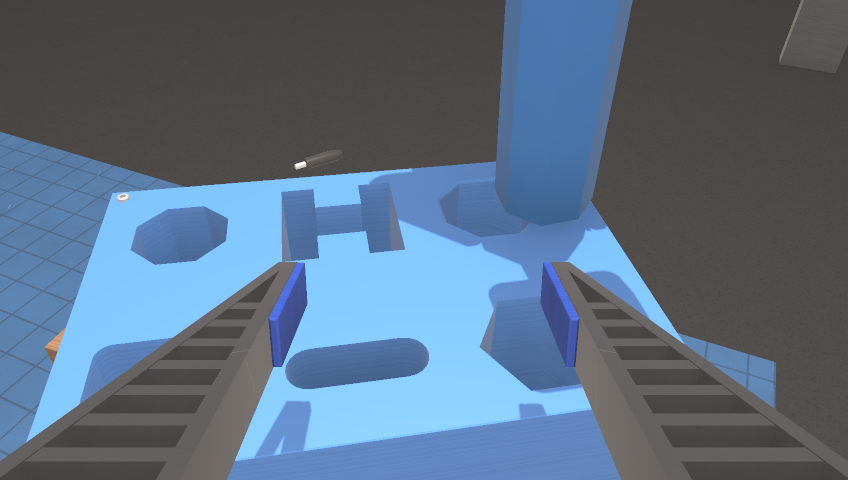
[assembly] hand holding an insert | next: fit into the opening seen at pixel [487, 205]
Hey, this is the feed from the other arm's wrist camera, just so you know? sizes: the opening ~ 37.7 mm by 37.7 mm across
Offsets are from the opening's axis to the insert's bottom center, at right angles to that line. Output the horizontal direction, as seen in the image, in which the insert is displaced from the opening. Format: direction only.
right
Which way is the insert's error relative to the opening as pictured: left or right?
Right
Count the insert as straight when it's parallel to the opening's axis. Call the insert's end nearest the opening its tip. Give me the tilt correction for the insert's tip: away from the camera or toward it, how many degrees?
Toward the camera, 7°
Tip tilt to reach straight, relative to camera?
7° toward the camera.
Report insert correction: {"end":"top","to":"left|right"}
{"end":"top","to":"right"}
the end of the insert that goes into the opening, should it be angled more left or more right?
left
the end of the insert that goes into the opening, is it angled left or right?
right
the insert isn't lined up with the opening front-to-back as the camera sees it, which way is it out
back, away from the camera
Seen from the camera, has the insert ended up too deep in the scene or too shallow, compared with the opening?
Too deep
